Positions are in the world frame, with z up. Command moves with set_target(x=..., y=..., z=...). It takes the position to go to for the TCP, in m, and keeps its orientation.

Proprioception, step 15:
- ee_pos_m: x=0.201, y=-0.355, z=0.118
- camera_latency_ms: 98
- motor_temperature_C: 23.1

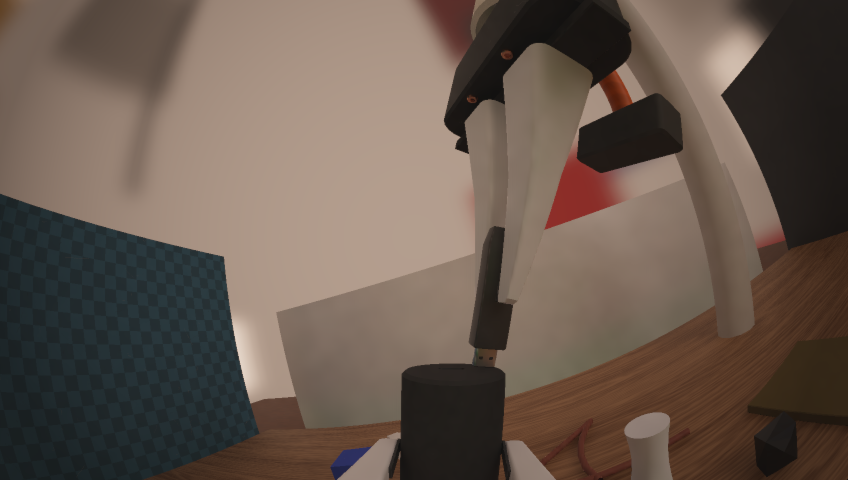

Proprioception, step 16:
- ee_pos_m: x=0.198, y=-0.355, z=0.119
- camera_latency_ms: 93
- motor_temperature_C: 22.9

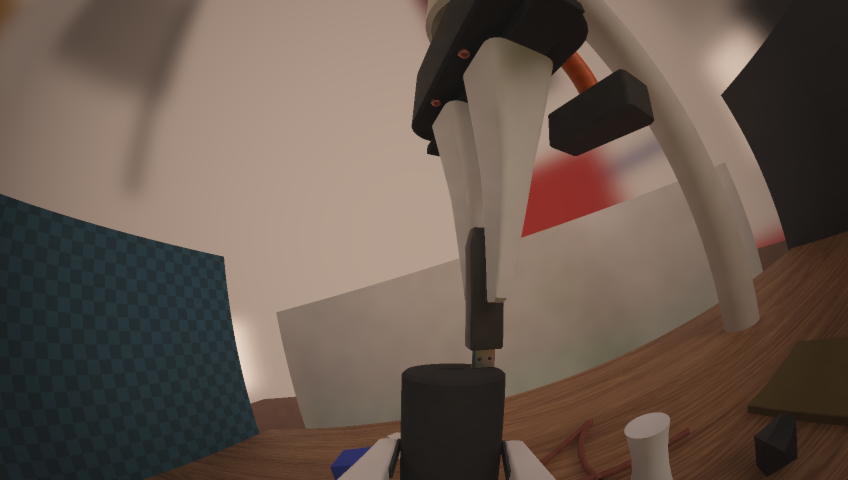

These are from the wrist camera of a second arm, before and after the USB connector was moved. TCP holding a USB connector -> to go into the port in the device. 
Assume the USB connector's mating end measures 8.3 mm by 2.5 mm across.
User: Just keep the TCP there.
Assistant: set_target(x=0.198, y=-0.355, z=0.119)
